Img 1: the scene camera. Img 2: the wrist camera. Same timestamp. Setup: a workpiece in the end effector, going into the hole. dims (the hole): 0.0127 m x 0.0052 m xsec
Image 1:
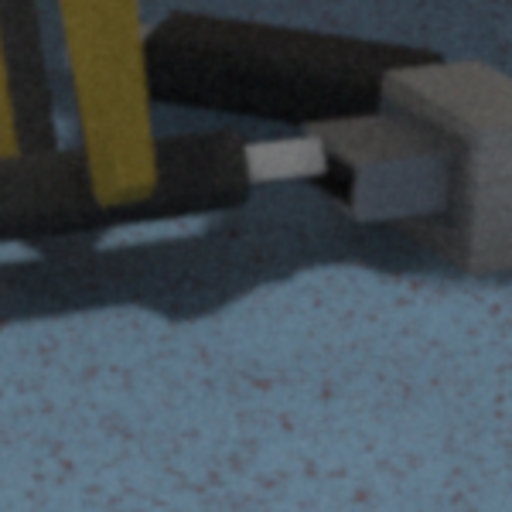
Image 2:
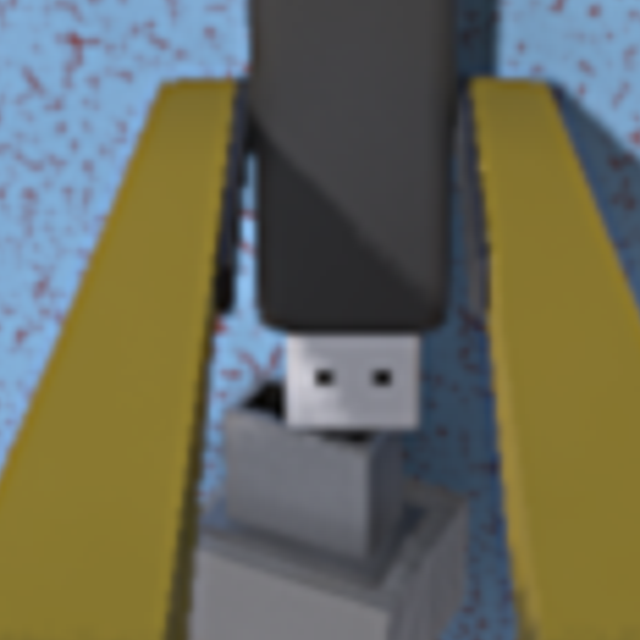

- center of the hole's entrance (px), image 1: [328, 173]
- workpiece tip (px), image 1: [302, 160]
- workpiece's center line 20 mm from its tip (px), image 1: [162, 179]
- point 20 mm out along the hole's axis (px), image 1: [188, 193]
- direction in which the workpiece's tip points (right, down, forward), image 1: [0.87, -0.15, 0.47]
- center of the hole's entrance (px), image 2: [312, 410]
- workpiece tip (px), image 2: [353, 414]
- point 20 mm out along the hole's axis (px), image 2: [310, 230]
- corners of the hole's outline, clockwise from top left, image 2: [266, 378], [385, 413], [361, 443], [240, 407]
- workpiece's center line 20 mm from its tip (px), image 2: [353, 231]
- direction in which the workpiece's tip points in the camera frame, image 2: [0.00, 0.88, 0.48]
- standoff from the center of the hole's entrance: 1 mm
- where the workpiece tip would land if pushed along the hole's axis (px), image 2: [353, 425]
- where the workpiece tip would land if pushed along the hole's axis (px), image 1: [311, 159]

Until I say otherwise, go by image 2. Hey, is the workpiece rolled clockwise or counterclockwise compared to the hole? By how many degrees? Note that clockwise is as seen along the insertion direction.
26.1 degrees counterclockwise

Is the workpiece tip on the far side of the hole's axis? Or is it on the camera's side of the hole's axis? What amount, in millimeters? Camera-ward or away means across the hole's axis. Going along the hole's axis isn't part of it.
2 mm to the camera's side

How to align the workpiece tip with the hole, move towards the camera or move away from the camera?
away

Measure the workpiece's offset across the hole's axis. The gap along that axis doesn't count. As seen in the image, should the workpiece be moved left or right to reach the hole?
Left

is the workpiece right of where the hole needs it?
yes
